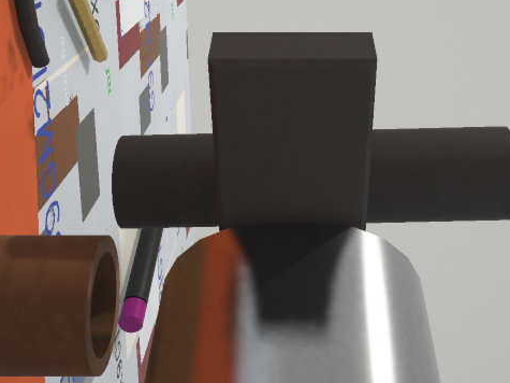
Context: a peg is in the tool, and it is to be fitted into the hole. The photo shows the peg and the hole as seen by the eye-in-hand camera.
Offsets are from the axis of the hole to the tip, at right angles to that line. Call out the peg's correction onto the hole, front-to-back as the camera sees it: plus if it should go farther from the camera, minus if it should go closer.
-1.6 mm
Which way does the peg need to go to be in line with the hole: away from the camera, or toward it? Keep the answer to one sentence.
It needs to go toward the camera.
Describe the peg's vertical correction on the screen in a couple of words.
Move it down
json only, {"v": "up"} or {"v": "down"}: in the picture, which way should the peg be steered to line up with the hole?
{"v": "down"}
